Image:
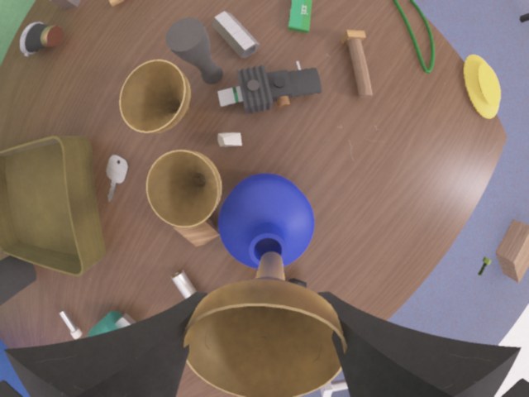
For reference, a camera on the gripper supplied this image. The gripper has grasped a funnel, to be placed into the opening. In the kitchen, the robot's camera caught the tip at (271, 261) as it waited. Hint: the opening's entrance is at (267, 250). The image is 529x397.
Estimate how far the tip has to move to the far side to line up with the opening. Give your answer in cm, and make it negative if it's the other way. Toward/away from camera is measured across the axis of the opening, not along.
0.0

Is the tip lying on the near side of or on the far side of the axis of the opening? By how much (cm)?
0.0 cm

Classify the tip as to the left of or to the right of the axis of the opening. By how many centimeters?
Right, 0.2 cm

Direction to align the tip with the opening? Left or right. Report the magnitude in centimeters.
Left, 0.2 cm

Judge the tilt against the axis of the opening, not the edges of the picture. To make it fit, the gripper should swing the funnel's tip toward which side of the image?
Left
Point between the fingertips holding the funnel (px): (262, 298)
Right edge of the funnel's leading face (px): (282, 260)
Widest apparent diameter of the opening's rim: 28 px
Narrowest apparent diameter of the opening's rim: 25 px
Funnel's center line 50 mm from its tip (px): (265, 332)
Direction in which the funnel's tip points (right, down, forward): [0.07, -0.19, 0.98]
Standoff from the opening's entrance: 1.2 cm
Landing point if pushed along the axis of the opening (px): (270, 251)
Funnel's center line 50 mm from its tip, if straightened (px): (277, 332)
